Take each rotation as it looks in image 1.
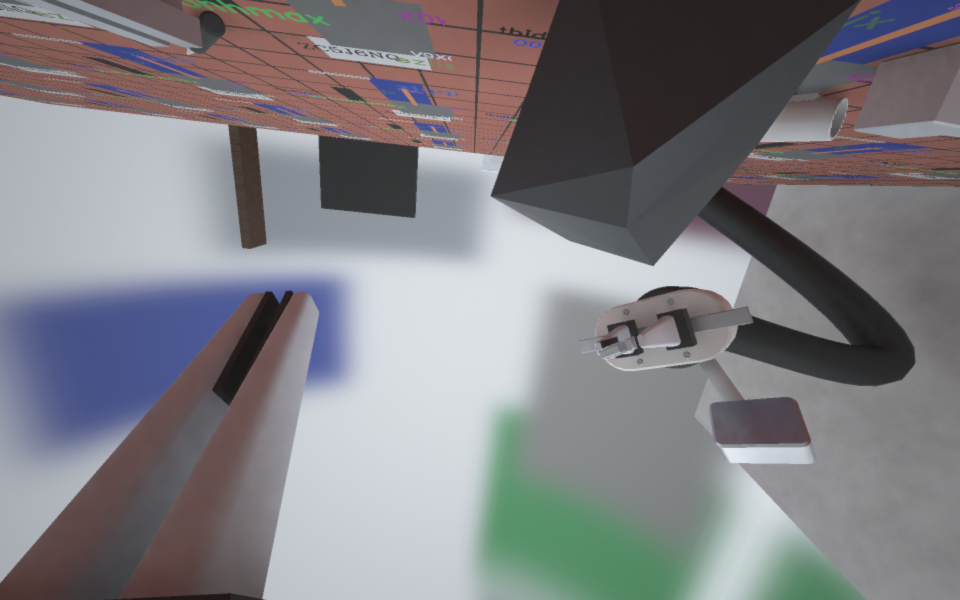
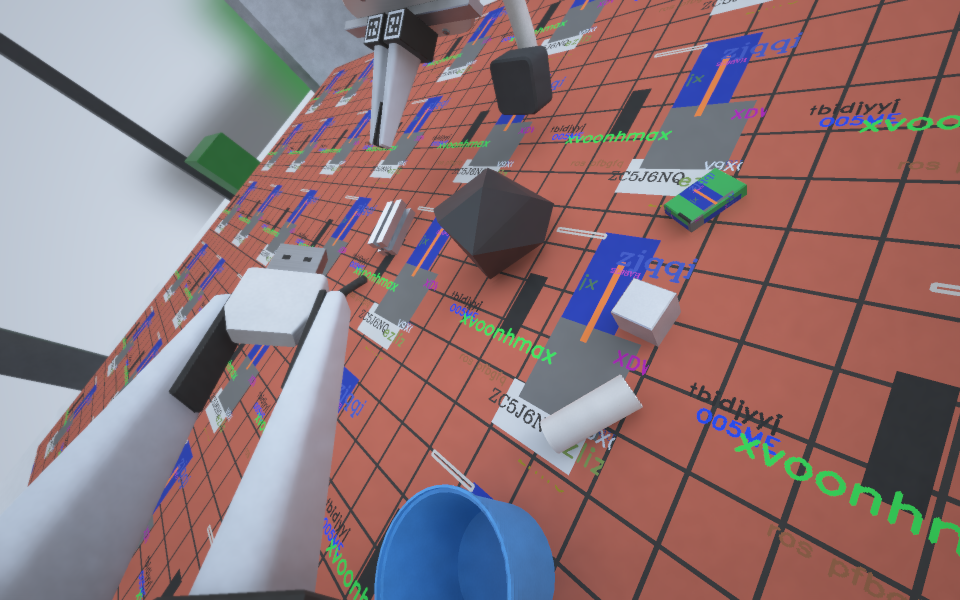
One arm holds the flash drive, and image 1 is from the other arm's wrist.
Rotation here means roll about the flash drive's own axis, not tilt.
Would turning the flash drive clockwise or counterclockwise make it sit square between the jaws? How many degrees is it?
clockwise, 11°
